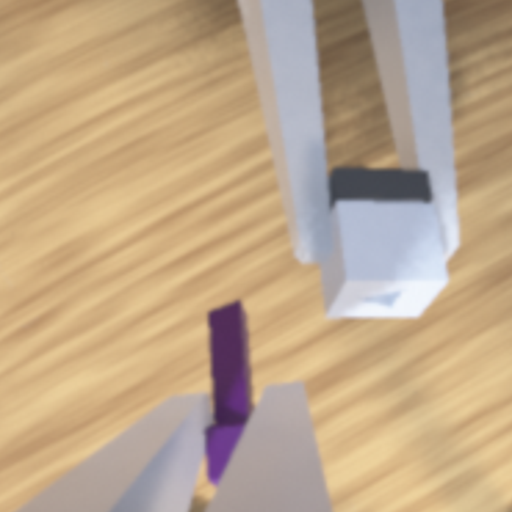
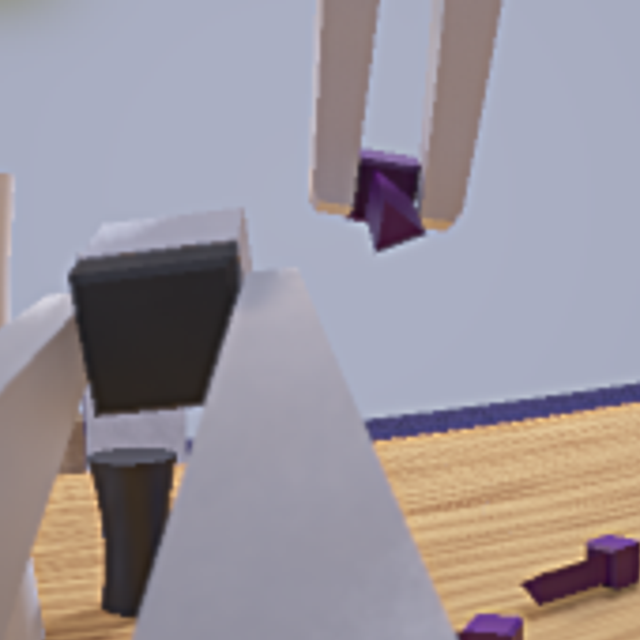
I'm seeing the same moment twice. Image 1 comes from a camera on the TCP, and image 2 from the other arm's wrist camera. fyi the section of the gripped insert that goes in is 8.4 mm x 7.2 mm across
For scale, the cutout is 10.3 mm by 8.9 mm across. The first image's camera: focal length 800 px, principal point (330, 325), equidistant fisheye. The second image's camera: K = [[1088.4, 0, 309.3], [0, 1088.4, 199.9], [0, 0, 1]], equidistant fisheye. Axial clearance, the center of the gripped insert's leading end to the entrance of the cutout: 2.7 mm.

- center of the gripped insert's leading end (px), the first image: (231, 308)
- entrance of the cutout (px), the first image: (384, 299)
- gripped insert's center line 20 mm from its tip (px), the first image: (238, 407)
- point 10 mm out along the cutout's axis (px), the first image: (390, 344)
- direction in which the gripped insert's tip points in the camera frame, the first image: [-0.10, -0.93, 0.34]
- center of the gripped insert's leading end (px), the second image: (396, 229)
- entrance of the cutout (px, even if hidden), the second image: (182, 279)
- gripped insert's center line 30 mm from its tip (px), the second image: (381, 187)
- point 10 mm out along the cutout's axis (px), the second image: (189, 260)
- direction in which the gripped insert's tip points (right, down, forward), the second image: [0.01, 0.22, -0.97]
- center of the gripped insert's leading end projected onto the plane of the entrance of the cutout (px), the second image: (397, 234)
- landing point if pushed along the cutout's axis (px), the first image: (230, 295)
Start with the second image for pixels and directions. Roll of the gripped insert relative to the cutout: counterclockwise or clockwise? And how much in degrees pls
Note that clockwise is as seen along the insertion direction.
counterclockwise, 16°
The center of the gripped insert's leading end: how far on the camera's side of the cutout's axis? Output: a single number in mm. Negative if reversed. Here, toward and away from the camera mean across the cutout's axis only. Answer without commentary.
7.8
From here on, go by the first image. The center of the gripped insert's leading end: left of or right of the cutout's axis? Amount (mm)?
left, 30.7 mm
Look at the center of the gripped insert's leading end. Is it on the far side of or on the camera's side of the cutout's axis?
camera's side
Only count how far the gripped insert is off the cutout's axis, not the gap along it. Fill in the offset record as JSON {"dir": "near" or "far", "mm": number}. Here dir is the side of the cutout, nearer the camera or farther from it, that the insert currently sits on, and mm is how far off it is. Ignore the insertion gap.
{"dir": "near", "mm": 10.2}
